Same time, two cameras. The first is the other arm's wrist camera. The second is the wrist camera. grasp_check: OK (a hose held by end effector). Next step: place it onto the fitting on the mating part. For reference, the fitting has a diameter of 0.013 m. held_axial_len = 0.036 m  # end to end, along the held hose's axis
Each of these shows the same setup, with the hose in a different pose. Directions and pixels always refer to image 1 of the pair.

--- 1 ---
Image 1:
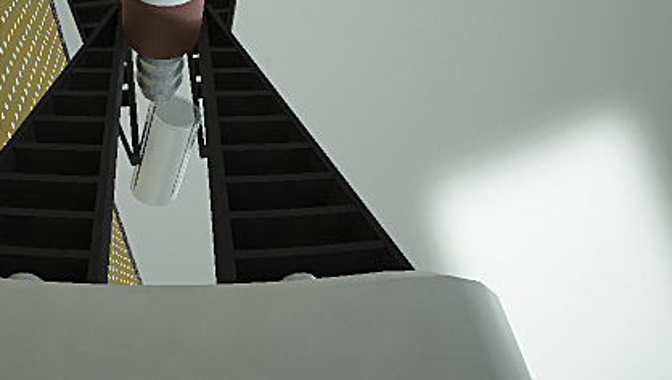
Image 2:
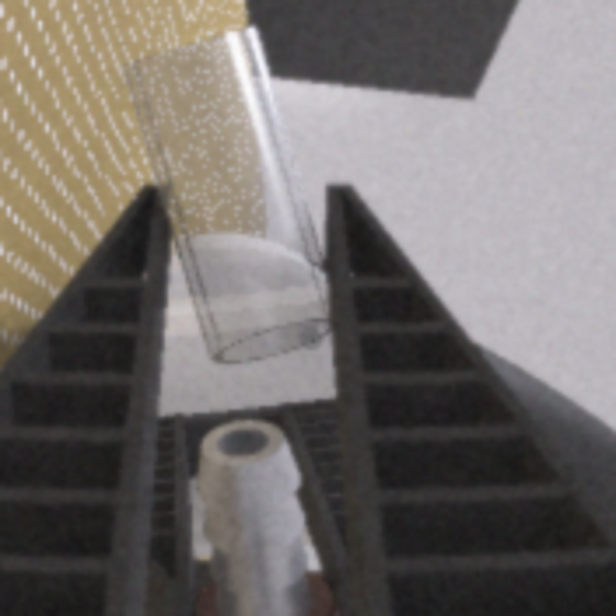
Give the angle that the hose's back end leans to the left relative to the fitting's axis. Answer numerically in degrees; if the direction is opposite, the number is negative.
8

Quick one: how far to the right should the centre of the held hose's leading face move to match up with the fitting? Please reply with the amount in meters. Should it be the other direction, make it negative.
-0.0054
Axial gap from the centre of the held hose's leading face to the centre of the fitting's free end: 0.0140 m

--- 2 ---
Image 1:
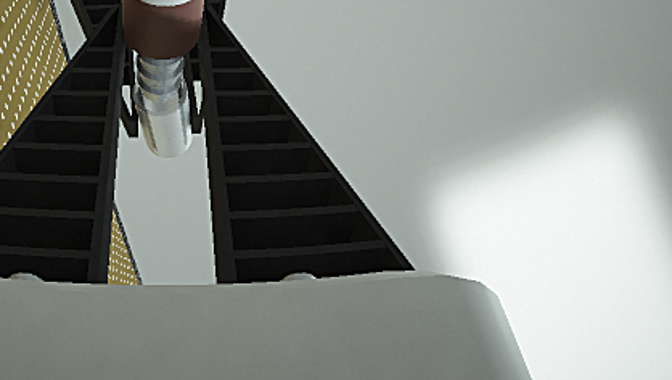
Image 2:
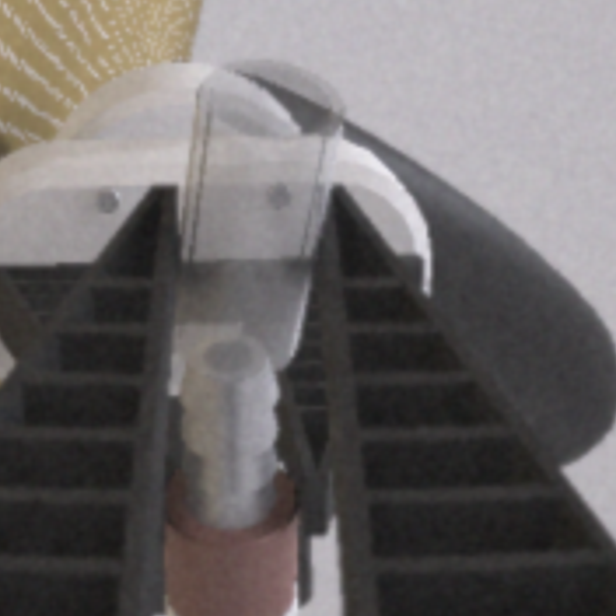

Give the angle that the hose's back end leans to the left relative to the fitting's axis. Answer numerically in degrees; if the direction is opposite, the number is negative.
-6

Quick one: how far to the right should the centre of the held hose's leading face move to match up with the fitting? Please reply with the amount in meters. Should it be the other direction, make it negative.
-0.0003
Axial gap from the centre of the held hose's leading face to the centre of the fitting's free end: 0.0056 m
